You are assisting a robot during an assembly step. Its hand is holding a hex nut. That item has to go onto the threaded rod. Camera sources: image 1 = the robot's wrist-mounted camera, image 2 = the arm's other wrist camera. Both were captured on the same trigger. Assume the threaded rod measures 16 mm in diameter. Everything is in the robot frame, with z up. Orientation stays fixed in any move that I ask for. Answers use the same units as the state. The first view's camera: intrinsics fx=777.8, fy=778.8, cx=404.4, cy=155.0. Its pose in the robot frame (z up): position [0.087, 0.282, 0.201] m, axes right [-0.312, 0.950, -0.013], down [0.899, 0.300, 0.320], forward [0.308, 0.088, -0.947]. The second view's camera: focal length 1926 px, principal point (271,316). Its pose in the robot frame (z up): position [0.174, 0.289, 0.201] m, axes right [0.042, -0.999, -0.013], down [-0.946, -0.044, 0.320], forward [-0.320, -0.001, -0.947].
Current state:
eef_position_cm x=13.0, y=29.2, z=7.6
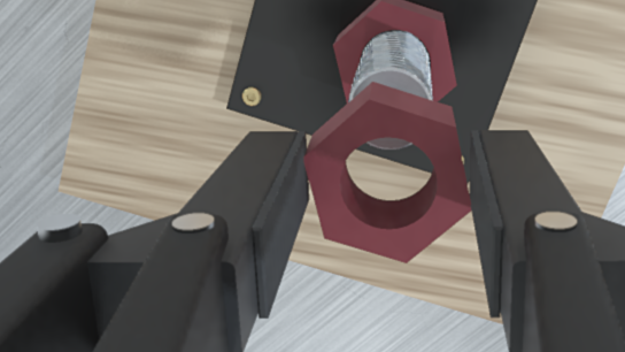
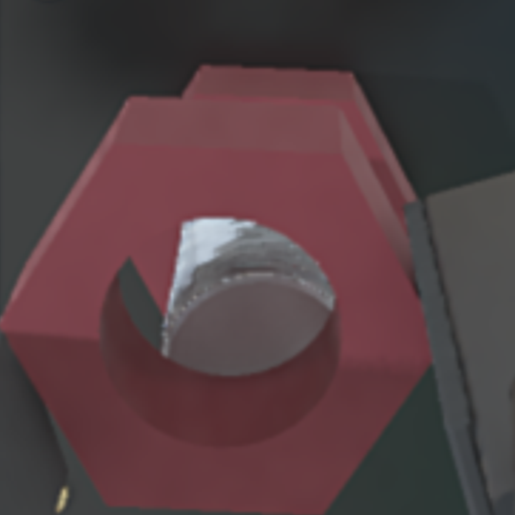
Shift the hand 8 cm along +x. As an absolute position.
x=21.0, y=29.2, z=7.6
